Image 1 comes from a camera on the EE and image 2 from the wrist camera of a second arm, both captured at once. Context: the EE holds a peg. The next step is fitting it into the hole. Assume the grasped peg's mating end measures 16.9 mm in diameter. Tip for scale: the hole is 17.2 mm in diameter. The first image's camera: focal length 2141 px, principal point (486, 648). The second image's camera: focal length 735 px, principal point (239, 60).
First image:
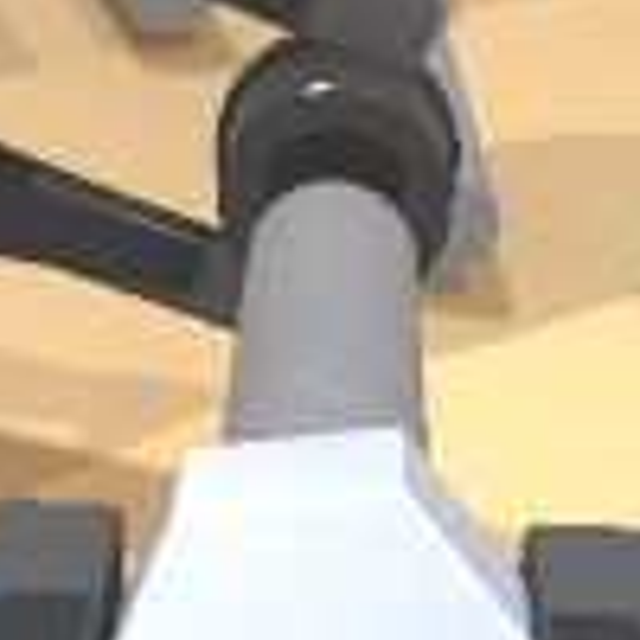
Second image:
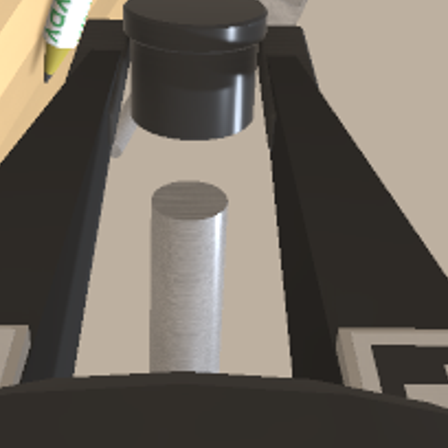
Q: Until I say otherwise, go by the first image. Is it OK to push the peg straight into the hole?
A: Yes. It's lined up and straight, so slide it straight in.
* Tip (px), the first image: (332, 263)
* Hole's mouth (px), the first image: (335, 204)
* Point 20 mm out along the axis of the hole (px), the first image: (332, 262)
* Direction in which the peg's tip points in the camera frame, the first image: [-0.05, -0.47, 0.88]
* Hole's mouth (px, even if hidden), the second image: (192, 114)
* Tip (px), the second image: (189, 199)
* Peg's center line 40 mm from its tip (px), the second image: (185, 346)
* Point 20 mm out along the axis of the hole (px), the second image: (189, 197)
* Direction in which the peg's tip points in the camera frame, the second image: [0.05, -0.94, -0.34]
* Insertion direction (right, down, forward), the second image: [0.05, -0.94, -0.34]
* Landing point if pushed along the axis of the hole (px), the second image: (192, 114)
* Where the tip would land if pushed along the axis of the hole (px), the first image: (335, 204)
